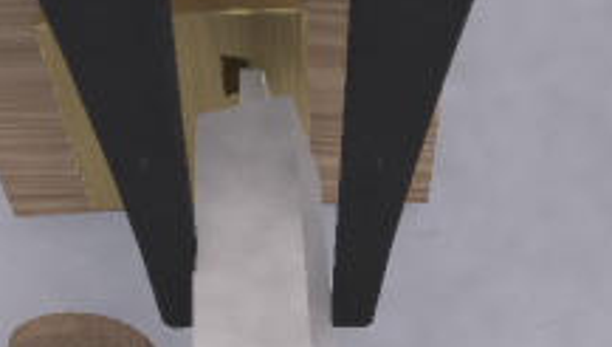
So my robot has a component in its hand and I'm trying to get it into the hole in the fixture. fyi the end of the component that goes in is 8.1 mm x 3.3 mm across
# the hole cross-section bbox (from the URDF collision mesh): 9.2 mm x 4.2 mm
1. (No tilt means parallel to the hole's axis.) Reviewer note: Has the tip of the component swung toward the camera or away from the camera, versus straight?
The tip has swung 3° away from the camera.
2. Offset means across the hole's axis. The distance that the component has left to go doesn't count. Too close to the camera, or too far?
Too far.
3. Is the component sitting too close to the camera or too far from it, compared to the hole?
Too far
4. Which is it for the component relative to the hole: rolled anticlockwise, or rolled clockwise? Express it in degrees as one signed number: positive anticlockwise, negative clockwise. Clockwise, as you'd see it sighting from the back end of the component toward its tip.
12
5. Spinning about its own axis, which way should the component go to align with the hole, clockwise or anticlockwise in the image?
It should go clockwise.
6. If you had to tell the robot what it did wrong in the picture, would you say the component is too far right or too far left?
I'd say it's too far right.
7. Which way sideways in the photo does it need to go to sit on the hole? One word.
left
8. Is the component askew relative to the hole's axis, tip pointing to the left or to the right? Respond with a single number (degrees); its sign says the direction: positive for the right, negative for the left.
-3
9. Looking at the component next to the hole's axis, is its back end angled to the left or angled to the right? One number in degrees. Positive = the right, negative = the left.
3
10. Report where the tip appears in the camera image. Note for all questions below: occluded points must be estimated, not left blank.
(256,85)
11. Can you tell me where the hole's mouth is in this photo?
(236,75)
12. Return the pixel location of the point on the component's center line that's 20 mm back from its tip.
(261,175)
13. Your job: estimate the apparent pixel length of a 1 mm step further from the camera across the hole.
4.6
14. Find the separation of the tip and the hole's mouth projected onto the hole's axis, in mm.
0.4
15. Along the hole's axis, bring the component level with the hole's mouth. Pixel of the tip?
(256,83)
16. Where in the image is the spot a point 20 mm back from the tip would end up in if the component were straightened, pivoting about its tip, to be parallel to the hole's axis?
(254,180)
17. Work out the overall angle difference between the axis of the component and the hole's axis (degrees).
4
